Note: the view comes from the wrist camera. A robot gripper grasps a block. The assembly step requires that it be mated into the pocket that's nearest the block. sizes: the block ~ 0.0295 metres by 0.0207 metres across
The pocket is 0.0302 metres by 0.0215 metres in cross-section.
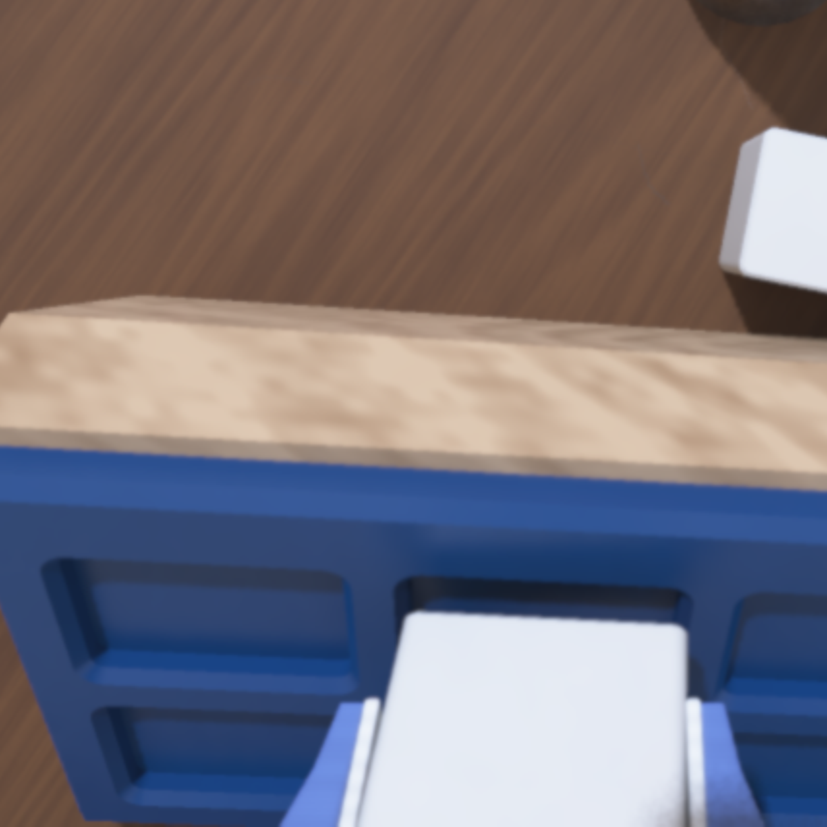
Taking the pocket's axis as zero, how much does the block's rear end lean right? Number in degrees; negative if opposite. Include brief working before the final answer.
Leading end at [549, 666]
10 mm back along its center line: [538, 764]
If it were straight, that would be at [542, 762]
The difference has a component of 4.6 px left
At about 9.84 px/mm, that's 4.6 / 9.84 = 0.5 mm
Its rear end leans asin(0.5 / 10) = 3° that way, so its leading end points right
Final answer: -3
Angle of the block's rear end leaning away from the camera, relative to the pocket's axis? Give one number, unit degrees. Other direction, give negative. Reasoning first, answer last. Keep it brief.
Leading end at [549, 666]
10 mm back along its center line: [538, 764]
If it were straight, that would be at [542, 762]
The difference has a component of 2.8 px farther from the camera
At about 5.1 px/mm, that's 2.8 / 5.1 = 0.5 mm
Its rear end leans asin(0.5 / 10) = 3° that way, so its leading end points closer to the camera
Final answer: 3
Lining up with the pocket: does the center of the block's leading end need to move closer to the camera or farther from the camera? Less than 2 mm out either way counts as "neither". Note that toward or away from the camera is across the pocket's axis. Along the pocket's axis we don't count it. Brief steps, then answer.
Leading end at [549, 666], pocket at [541, 645]
Gap along the axis ≈ 4.1 mm
Pushed straight in, it lands at [551, 631]
Its miss has a component of 14.7 px closer to the camera
Scale that way ≈ 5.12 px/mm
Offset = 14.7 / 5.12 = 2.9 mm
Final answer: farther
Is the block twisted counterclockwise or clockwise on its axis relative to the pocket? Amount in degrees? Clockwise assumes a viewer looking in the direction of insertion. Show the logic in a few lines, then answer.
Across its leading end, its midline runs from [420, 660] to [678, 673]
Matched to the pocket, that would run from [419, 655] to [678, 678]
So it's rolled about 4° counterclockwise
Final answer: counterclockwise, 4°
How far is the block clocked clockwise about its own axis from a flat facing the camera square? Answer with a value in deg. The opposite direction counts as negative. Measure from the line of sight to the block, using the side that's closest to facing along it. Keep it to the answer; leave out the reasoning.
-5
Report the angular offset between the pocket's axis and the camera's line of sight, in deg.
59°
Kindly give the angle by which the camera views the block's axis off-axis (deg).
63°
